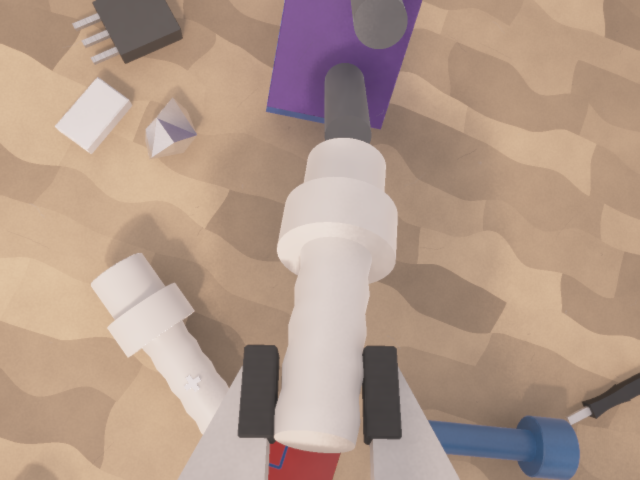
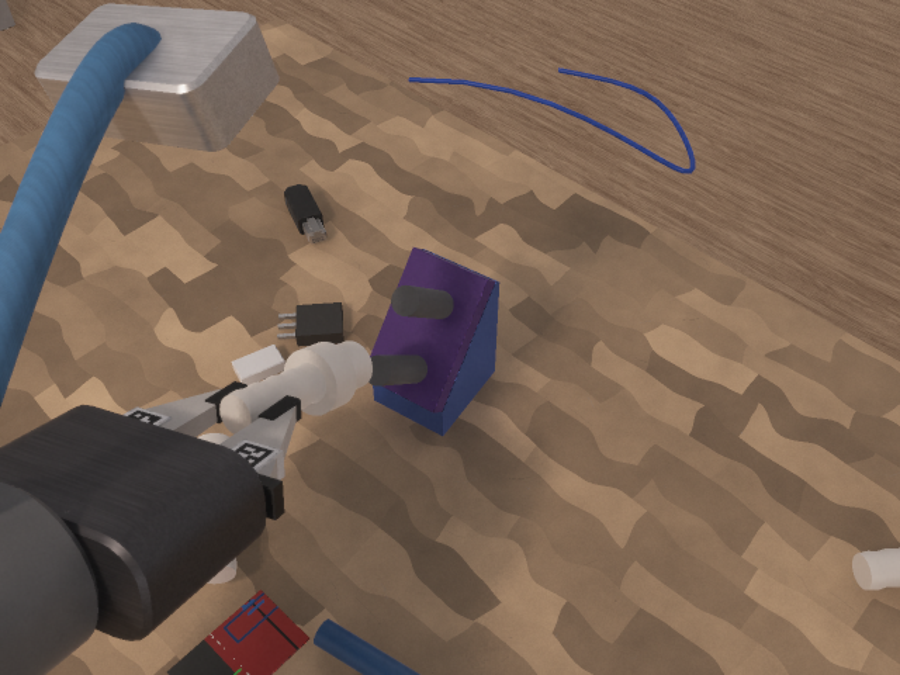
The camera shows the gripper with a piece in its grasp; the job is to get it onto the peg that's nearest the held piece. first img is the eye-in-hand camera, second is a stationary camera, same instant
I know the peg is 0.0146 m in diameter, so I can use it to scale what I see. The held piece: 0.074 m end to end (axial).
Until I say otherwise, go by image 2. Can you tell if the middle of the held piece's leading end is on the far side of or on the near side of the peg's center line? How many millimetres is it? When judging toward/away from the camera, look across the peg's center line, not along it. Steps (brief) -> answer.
Image 2: leading end at (353, 363), peg at (377, 370)
Image 1: leading end at (346, 165), peg at (348, 136)
Let g be the gap along the axis, d the offset away from image 2's camera, and s the offset downward in image 2
s ≈ -3.5 mm
In image 2 it looks 10.5 mm out along the axis: 0.47 g + 0.88 d + 0.01 s = 10.5
In image 1 it looks -0.9 mm across the axis (right is positive): -0.99 d + 0.15 s = -0.9
Solving: g = 21.7 mm, d = 0.4 mm
Answer: Far side, 0.4 mm
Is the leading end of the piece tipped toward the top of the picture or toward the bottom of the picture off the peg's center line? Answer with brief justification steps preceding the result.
Leading end at (353, 363)
50 mm back along its center line: (277, 396)
If it were straight, that would be at (291, 365)
The difference has a component of 30.6 px toward the bottom of the picture
At about 2.51 px/mm, that's 30.6 / 2.51 = 12.2 mm
Its rear end leans asin(12.2 / 50) = 14° that way, so its leading end points toward the top of the picture
Answer: Up
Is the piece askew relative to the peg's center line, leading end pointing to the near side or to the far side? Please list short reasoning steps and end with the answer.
Leading end at (353, 363)
50 mm back along its center line: (277, 396)
If it were straight, that would be at (291, 365)
The difference has a component of 18.1 px to the far side
At about 2.12 px/mm, that's 18.1 / 2.12 = 8.5 mm
Its rear end leans asin(8.5 / 50) = 10° that way, so its leading end points to the near side
Answer: Near side
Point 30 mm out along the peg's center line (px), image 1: (351, 191)
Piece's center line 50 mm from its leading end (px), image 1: (327, 332)
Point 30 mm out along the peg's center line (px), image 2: (345, 372)
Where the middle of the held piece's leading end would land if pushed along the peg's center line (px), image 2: (376, 363)
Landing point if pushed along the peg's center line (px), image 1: (344, 127)
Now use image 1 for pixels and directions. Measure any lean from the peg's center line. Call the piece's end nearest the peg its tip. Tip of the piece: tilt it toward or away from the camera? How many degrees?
Away, 16°
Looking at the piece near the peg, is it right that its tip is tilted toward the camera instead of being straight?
Yes
